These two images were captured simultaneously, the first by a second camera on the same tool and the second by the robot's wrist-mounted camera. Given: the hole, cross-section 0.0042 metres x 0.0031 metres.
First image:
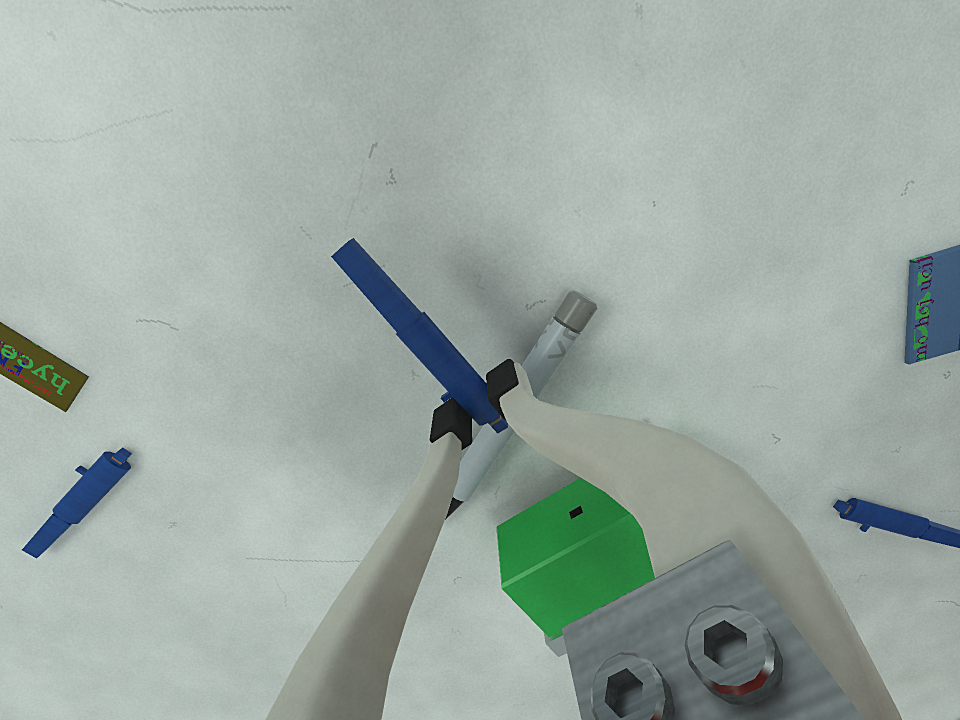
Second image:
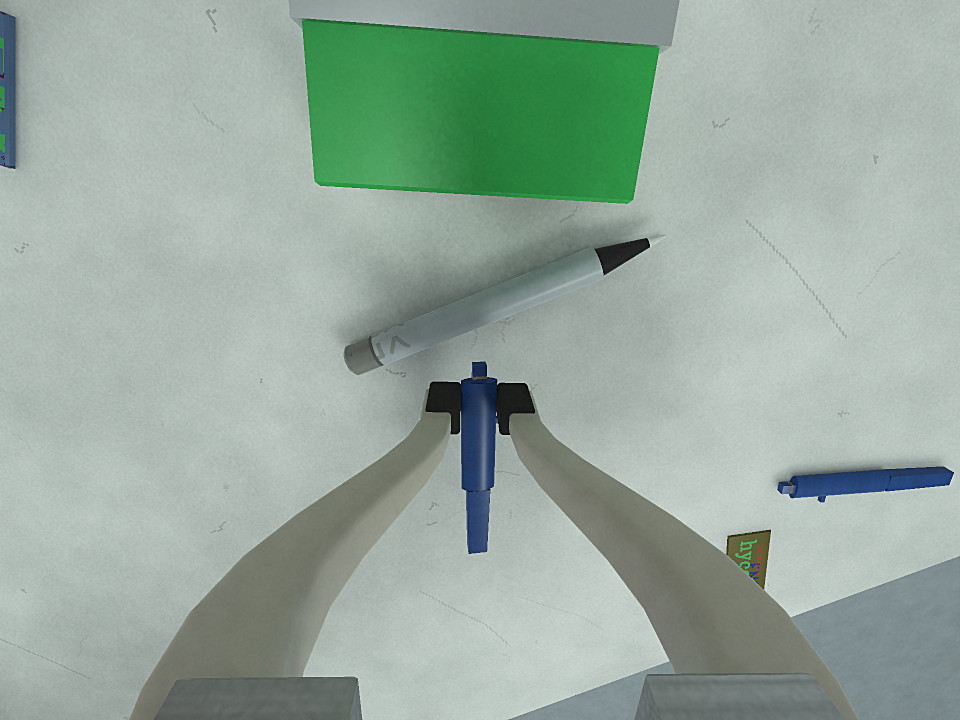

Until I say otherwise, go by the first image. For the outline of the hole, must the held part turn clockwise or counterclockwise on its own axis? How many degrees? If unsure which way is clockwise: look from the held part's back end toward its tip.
Can't tell exactly from this view: probably between 6 degrees clockwise and 23 degrees counterclockwise. I'd look again from closer, or from another side.
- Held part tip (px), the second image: (479, 363)
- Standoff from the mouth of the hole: 41.0 mm
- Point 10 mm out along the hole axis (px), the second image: (485, 238)
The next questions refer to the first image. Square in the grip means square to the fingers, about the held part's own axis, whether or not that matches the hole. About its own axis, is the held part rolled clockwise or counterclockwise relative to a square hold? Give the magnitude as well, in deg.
Hard to tell from this view: probably between 14 degrees clockwise and 15 degrees counterclockwise. A closer look or another angle would help.
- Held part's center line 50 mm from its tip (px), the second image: (477, 517)
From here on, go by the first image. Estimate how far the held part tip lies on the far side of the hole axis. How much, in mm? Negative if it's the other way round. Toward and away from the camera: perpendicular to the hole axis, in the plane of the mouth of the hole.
-3.8
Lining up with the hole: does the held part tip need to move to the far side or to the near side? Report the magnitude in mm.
Far side, 3.8 mm
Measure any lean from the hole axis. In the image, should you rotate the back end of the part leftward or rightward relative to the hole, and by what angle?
Rightward, 2°
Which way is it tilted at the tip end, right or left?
right
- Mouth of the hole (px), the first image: (575, 512)
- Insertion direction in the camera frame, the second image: [0.06, -0.93, -0.37]
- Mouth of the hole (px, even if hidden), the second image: (488, 194)
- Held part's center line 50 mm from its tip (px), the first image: (378, 287)
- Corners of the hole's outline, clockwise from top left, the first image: (569, 512), (580, 505), (582, 512), (571, 518)
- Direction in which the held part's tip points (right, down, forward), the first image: [0.62, 0.72, 0.31]
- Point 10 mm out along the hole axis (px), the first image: (559, 491)
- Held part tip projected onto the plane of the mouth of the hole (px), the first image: (578, 521)
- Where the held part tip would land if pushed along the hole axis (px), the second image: (489, 195)
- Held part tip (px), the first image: (503, 427)
